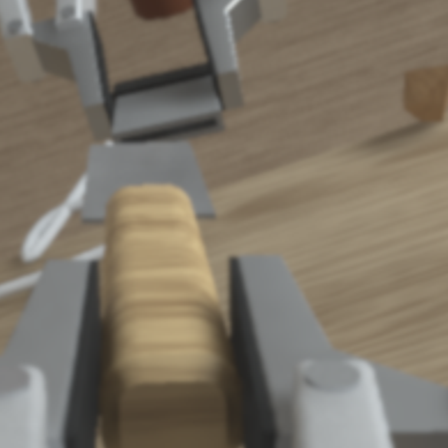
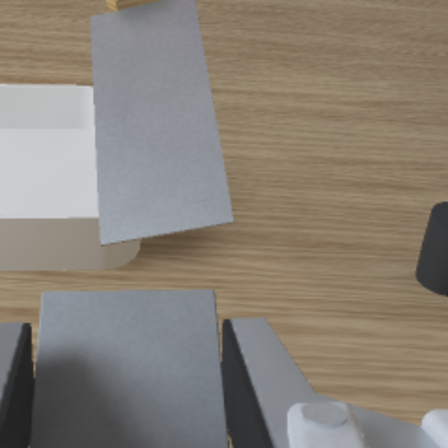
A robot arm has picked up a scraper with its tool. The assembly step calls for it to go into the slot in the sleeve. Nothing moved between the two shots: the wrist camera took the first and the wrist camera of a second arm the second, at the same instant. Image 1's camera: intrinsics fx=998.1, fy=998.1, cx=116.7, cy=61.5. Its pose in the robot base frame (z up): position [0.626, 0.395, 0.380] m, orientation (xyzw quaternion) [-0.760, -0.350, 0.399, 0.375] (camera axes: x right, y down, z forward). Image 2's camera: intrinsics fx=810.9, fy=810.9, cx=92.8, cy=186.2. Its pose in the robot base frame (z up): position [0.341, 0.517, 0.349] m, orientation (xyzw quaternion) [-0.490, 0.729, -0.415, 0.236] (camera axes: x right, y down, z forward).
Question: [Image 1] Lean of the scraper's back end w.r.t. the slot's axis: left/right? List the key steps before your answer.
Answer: Leading end at (139, 144)
50 mm back along its center line: (146, 201)
If it were straight, that would be at (136, 222)
The difference has a component of 10.2 px right
At about 5.55 px/mm, that's 10.2 / 5.55 = 1.8 mm
Its back end leans asin(1.8 / 50) = 2° that way, so its leading end points left
Answer: Right
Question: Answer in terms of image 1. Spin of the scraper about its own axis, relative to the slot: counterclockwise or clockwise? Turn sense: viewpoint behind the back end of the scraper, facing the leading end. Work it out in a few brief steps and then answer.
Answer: Across its leading end, its midline runs from (90, 146) to (188, 142)
Matched to the slot, that would run from (91, 155) to (187, 133)
So it's rolled about 11° clockwise
Answer: Clockwise
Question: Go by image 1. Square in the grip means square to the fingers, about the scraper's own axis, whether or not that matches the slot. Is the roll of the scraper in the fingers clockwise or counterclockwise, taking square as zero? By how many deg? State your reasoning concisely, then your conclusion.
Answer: Across its leading end, its midline runs from (90, 146) to (188, 142)
Square in the fingers, that would run from (90, 146) to (188, 142)
So it's rolled about 0°
Answer: 0°
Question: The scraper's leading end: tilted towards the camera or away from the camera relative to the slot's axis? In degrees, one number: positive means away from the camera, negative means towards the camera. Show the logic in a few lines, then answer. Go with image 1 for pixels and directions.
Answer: If it were straight, the scraper would be seen about 16° from end-on
It's seen about 12° from end-on
Its back end leans 16 - 12 = 4° towards the camera, so its leading end points away from the camera
Answer: 4
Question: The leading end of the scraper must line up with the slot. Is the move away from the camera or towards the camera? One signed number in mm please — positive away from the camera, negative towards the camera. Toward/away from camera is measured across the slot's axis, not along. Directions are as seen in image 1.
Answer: 0.6
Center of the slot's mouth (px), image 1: (168, 132)
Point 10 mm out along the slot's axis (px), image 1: (168, 144)
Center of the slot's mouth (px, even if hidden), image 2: (128, 300)
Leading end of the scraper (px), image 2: (166, 234)
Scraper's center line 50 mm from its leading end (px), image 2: (145, 39)
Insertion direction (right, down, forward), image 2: [-0.03, 0.72, -0.69]
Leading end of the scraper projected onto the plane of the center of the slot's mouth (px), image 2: (169, 292)
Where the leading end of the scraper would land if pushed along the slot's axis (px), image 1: (140, 130)
